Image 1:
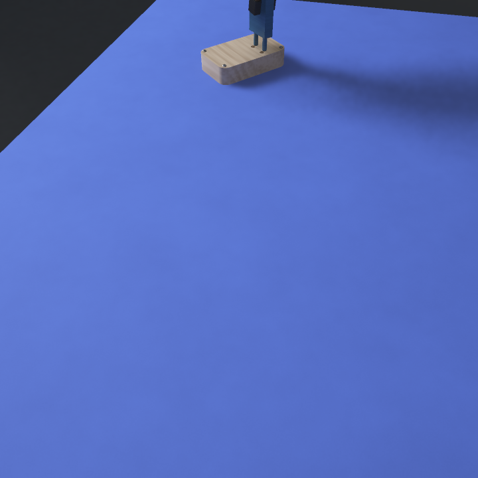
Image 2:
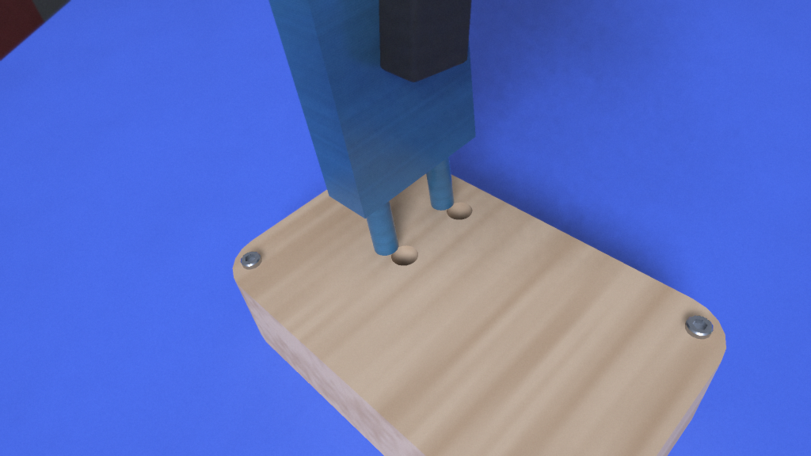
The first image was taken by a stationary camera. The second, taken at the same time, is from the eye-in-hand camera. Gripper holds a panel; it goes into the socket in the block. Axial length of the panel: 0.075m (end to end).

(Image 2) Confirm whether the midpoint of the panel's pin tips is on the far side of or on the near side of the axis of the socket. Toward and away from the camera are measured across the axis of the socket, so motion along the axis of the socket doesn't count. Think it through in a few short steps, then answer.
Image 2: tip at [415, 225], socket at [433, 232]
Image 1: tip at [260, 47], socket at [257, 49]
Let g be the gap along the axis, d the offset away from image 2's camera, and s the offset to the right in image 2
s ≈ -3.5 mm
In image 2 it looks 1.8 mm out along the axis: 0.71 g + 0.7 d + 0.01 s = 1.8
In image 1 it looks 2.6 mm across the axis (right is positive): 0.99 d - 0.12 s = 2.6
Solving: g = 0.4 mm, d = 2.2 mm
=> Far side

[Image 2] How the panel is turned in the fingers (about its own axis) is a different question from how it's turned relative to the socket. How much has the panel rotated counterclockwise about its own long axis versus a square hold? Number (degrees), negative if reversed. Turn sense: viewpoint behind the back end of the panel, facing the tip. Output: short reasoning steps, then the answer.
Across its tip, its midline runs from [378, 255] to [450, 198]
Square in the fingers, that would run from [378, 255] to [450, 198]
So it's rolled about 0°
=> 0

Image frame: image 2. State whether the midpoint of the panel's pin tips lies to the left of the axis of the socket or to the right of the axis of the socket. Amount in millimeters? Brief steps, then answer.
Tip at [415, 225], socket at [433, 232]
Gap along the axis ≈ 0.4 mm
Pushed straight in, it lands at [415, 227]
Its miss has a component of 16.5 px left
Scale that way ≈ 4.7 px/mm
Offset = 16.5 / 4.7 = 3.5 mm
=> Left, 3.5 mm

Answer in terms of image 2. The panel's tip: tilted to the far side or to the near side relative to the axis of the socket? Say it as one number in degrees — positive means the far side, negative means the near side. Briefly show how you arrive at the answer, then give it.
Tip at [415, 225]
30 mm back along its center line: [393, 104]
If it were straight, that would be at [399, 105]
The difference has a component of 1.3 px to the far side
At about 3.04 px/mm, that's 1.3 / 3.04 = 0.4 mm
Its back end leans asin(0.4 / 30) = 1° that way, so its tip points to the near side
=> -1

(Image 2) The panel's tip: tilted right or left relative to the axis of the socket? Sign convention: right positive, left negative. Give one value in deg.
+2

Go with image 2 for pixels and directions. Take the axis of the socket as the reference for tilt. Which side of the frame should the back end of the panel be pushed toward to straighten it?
Right
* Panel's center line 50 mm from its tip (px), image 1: [261, 0]
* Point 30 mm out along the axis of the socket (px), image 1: [258, 22]
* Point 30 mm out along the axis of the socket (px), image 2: [420, 111]
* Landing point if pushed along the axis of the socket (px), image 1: [260, 48]
